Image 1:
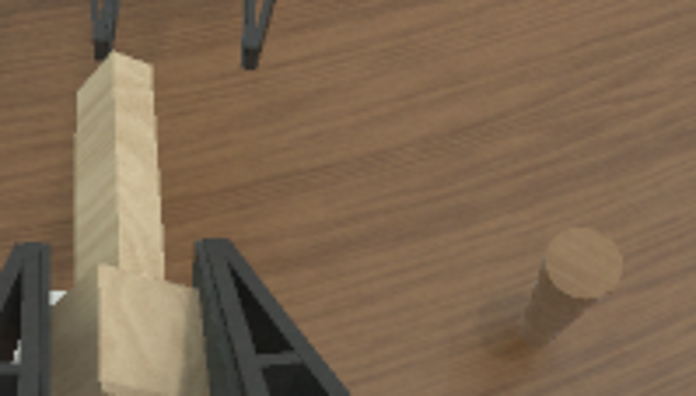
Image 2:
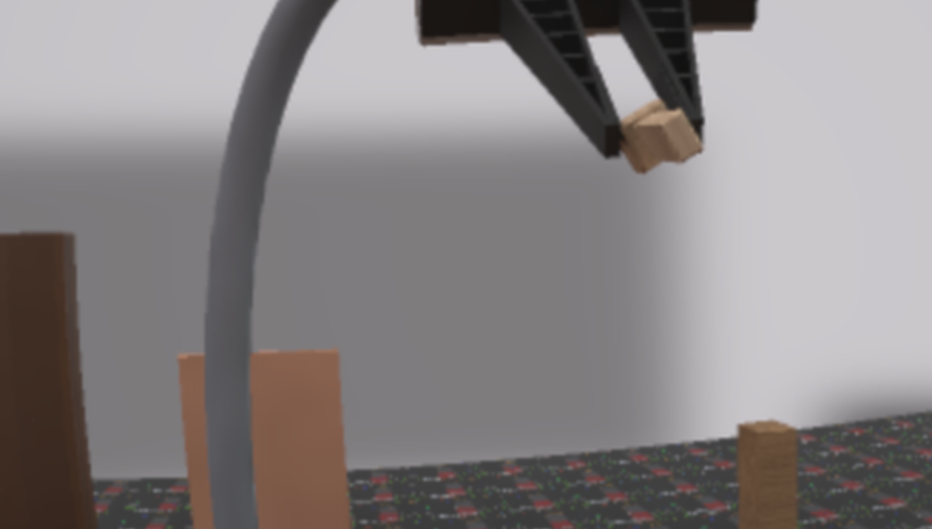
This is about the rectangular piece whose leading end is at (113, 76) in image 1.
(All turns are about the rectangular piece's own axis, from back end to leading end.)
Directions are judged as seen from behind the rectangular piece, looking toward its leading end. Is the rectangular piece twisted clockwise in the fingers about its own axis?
yes
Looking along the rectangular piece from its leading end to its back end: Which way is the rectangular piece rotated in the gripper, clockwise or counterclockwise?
counterclockwise
